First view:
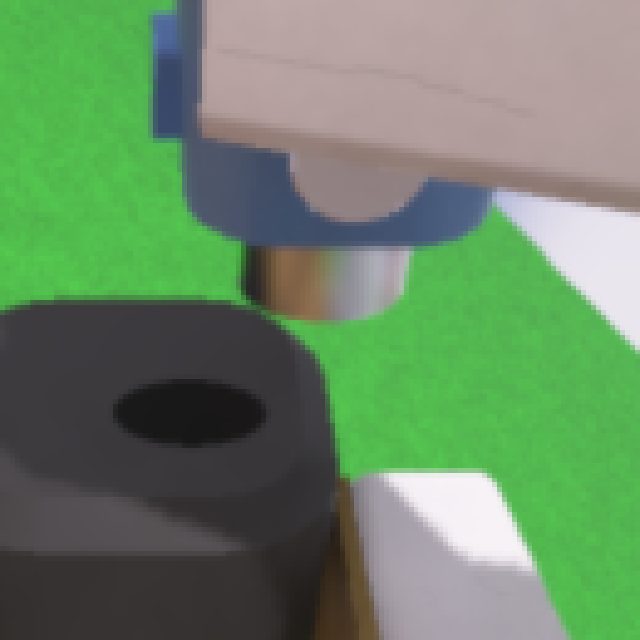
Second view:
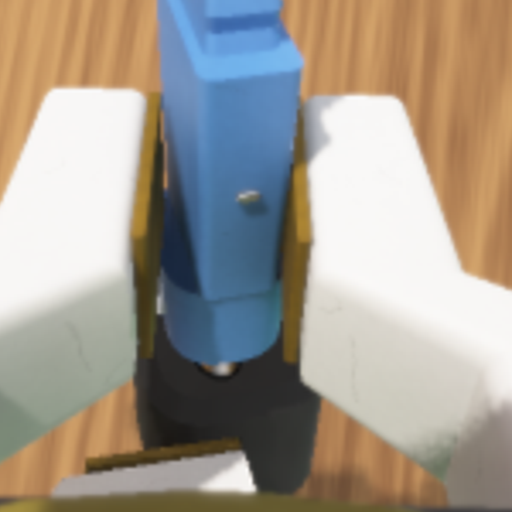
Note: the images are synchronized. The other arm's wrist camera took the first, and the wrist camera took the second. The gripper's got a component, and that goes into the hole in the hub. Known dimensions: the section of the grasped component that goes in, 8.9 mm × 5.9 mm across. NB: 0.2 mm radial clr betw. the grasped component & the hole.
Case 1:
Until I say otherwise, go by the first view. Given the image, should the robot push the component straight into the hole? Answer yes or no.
No. Move the component 0.68 cm to the left and 0.10 cm further from the camera. Then push it straight in.
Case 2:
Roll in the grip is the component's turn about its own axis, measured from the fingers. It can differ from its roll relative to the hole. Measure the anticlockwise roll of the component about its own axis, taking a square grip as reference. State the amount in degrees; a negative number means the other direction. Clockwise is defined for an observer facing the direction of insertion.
15
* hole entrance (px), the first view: [189, 412]
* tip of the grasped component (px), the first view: [319, 290]
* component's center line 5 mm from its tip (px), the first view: [330, 208]
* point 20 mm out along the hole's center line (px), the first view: [203, 95]
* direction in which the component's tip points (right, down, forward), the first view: [0.00, 0.66, 0.75]
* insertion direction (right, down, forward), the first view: [0.00, 0.66, 0.75]
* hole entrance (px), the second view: [216, 350]
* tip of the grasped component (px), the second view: [216, 344]
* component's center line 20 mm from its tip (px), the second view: [219, 214]
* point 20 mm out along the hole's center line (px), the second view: [218, 236]
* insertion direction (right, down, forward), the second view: [-0.02, 0.75, 0.67]
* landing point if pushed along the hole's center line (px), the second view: [215, 396]
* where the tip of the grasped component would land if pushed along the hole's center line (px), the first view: [301, 431]
